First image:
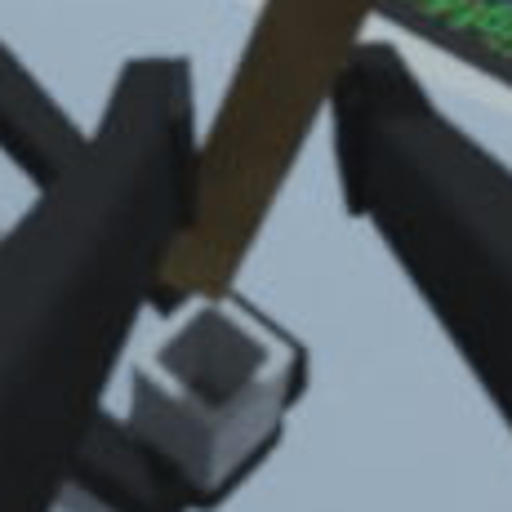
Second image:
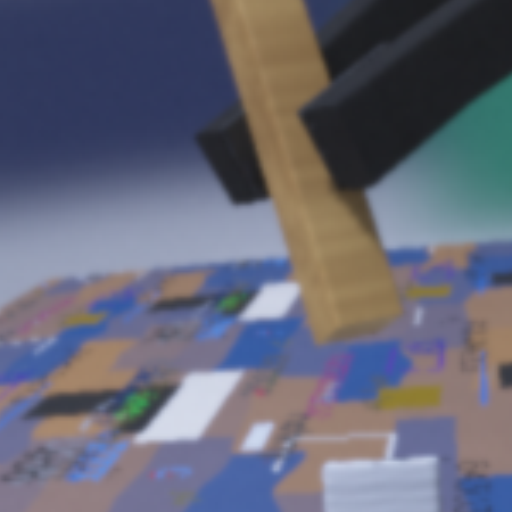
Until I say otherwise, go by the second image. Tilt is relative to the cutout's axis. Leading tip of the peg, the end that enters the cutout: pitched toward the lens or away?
Toward the lens
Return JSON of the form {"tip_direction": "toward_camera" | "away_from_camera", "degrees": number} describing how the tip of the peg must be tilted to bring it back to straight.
{"tip_direction": "away_from_camera", "degrees": 5}
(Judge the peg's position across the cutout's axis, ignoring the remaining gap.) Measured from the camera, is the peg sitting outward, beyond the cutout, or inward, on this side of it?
Inward
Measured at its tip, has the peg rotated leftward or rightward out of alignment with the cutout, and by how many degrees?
Rightward, 13°
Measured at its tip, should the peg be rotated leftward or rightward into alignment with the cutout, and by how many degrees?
Leftward, 13°
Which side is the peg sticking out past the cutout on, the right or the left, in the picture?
left
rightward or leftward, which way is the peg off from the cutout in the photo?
leftward
